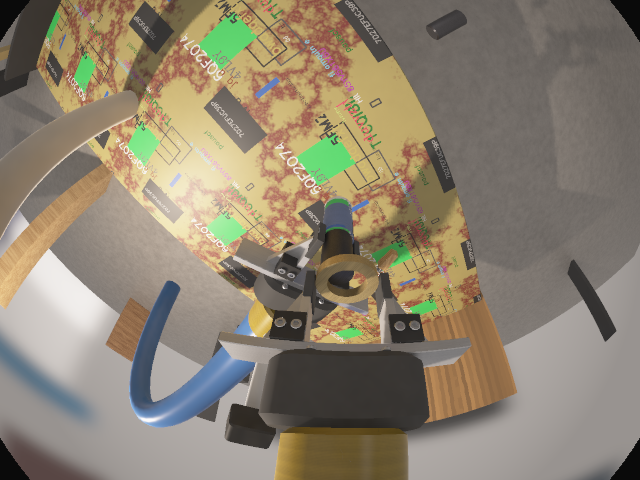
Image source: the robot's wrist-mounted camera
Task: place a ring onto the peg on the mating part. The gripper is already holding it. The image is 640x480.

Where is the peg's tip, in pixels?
(336, 273)

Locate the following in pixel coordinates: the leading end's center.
(346, 276)

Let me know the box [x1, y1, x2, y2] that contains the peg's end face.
[319, 261, 353, 285]

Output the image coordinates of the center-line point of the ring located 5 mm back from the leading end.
(347, 282)

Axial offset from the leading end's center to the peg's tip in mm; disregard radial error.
0.6 mm

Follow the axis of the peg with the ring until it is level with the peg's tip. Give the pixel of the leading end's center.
(346, 276)

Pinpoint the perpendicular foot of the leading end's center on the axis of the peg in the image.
(336, 274)

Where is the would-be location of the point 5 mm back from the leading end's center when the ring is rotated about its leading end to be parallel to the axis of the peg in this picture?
(346, 282)
